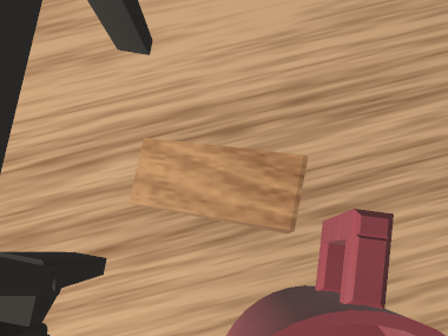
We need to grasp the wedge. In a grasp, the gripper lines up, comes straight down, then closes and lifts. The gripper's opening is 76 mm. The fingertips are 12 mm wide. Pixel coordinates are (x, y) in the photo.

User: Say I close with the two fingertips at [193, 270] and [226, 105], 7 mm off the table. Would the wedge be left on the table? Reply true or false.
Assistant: false
